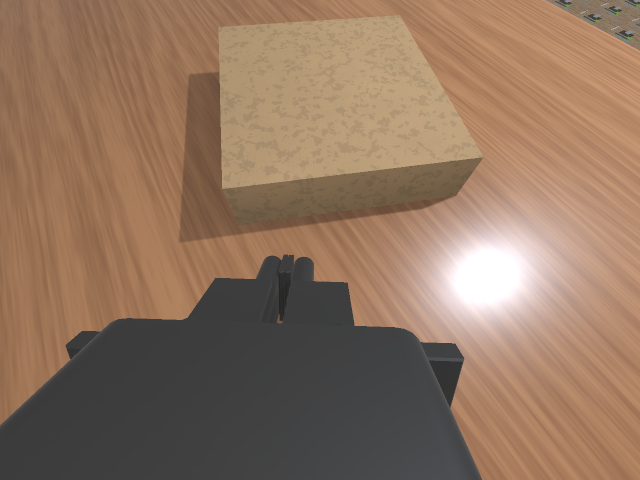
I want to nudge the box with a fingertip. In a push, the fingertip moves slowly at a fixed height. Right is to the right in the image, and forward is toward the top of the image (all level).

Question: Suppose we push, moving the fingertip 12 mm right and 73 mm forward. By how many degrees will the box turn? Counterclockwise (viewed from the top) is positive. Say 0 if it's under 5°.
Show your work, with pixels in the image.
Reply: The push goes from (288, 277) to (318, 146).
In the image, it goes mostly up.
The center of mass is at (329, 106). Projected to the push's height, it's at (330, 101).
The push's line passes through the center of mass.
Pushing up, through the center of mass, slides it with almost no turn.
Answer: 0
